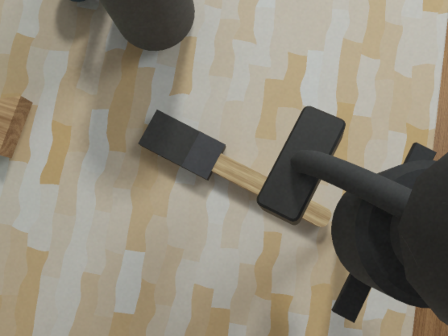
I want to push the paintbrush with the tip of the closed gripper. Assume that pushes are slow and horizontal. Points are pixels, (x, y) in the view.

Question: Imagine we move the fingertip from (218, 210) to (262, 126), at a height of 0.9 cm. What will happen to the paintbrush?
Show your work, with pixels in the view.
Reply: In the view, it goes mostly up.
The center of mass is at (223, 166).
The push's line passes right of the center of mass.
Pushing up, right of the center of mass, turns it counterclockwise.
Answer: It slides, and turns counterclockwise by about 40° (seen from above).
